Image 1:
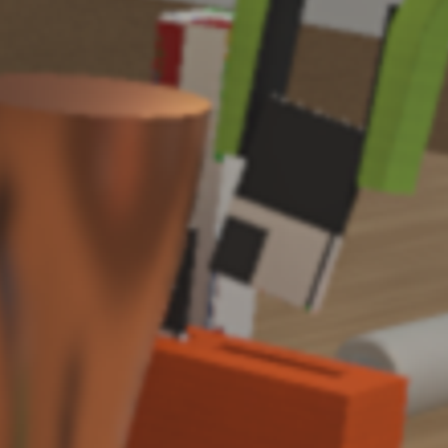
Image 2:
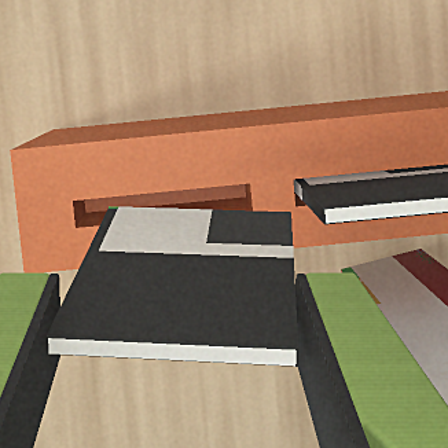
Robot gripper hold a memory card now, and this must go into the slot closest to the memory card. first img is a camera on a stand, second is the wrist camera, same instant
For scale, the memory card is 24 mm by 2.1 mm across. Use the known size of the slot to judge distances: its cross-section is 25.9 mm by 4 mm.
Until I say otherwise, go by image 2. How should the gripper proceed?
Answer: Swing the memory card's rear end 6.0 degrees right and 13.2 degrees up in the image, pivoting on its leading end. Twist it 5.6 degrees counterclockwise, as seen from its rear end. Shift the memory card 5.1 mm left. Then push it straight in.
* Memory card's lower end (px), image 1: [261, 291]
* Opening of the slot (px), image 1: [279, 360]
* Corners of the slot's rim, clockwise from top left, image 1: [210, 347], [224, 343], [348, 373], [335, 377]
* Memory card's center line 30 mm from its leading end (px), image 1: [319, 124]
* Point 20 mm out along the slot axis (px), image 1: [291, 245]
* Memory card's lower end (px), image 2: [199, 215]
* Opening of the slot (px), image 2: [162, 205]
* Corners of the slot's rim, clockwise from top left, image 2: [72, 200], [250, 183], [252, 210], [75, 228]
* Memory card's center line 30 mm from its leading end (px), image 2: [172, 340]
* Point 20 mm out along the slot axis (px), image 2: [158, 233]
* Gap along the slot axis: 11.0 mm
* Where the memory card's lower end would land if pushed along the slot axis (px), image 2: [197, 202]
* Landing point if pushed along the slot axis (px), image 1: [254, 354]
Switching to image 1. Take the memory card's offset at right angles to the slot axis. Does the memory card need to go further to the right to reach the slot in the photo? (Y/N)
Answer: Y
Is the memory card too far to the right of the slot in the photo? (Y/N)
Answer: N
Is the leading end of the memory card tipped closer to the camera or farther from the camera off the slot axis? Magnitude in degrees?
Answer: Closer, 6.4 degrees
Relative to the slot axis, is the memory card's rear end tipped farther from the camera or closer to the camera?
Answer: Farther
